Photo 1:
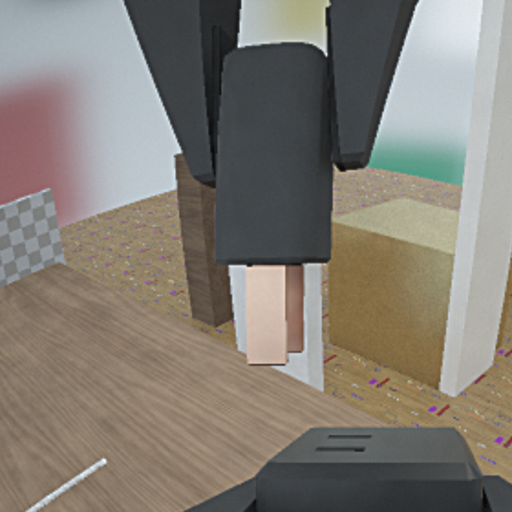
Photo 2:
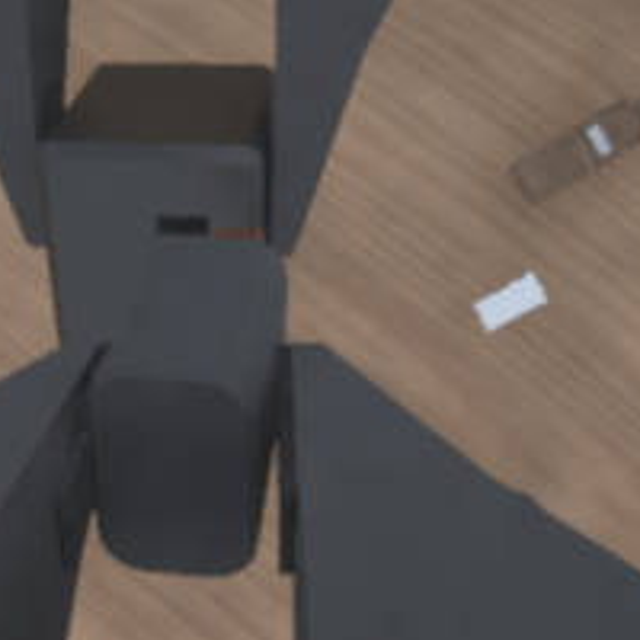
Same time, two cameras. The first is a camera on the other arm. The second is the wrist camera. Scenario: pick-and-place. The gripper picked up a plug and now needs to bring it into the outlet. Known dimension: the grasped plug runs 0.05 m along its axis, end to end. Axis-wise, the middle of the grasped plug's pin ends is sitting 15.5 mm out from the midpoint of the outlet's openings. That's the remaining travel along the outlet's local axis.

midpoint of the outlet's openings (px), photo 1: [345, 442]
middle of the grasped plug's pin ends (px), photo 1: [277, 358]
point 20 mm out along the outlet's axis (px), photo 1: [343, 331]
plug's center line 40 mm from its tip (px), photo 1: [281, 121]
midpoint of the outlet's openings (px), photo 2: [183, 262]
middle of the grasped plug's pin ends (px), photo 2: [239, 275]
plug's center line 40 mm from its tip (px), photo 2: [189, 428]
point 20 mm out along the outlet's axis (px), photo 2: [163, 333]
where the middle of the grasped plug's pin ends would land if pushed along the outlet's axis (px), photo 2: [248, 223]
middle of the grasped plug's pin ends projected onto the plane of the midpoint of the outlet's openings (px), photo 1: [280, 449]
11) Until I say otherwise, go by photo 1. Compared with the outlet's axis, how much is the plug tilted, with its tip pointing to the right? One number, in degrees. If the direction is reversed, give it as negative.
0
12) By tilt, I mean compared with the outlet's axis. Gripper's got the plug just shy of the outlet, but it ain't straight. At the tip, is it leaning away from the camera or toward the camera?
Away
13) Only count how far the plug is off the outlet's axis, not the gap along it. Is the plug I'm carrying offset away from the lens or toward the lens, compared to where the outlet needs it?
It's offset toward the lens.
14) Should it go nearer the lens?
No
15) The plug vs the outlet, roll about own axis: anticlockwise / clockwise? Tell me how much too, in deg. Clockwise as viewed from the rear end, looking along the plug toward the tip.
anticlockwise, 1°
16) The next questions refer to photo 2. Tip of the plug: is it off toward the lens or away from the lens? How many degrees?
Away from the lens, 7°
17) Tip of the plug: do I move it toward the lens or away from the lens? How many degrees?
Toward the lens, 7°
